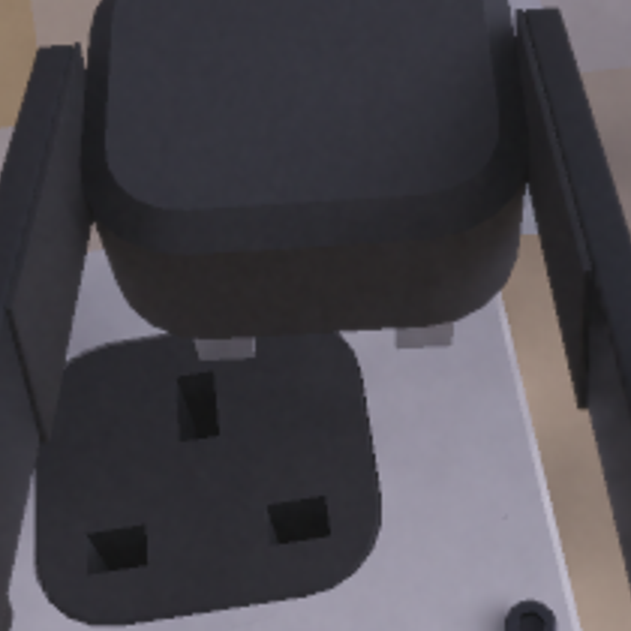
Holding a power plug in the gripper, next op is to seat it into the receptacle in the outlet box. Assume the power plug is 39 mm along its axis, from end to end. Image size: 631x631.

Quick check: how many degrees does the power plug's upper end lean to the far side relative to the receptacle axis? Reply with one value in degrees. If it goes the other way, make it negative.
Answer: -3

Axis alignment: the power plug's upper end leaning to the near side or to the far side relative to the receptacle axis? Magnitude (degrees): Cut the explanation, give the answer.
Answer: near side, 3 degrees
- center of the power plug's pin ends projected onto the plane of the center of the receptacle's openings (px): [339, 350]
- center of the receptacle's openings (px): [201, 461]
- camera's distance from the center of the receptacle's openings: 18.1 cm
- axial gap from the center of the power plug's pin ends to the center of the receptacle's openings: 21.1 mm

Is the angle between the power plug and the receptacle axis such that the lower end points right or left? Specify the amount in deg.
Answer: left, 2 degrees
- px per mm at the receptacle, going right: 8.1
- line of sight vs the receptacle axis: 26 degrees

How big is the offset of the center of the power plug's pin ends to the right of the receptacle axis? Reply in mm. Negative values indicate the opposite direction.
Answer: 20.8

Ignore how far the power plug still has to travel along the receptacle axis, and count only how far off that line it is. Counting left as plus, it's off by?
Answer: -20.8 mm

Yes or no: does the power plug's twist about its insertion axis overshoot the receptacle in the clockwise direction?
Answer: Yes

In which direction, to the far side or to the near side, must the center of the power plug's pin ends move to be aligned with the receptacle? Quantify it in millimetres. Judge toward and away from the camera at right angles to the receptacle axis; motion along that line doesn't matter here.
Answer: near side, 8.6 mm

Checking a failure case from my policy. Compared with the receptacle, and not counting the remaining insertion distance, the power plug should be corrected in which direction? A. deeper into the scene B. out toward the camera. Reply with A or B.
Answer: B
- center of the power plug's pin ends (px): [321, 265]
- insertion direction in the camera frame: [0.13, 0.61, 0.79]
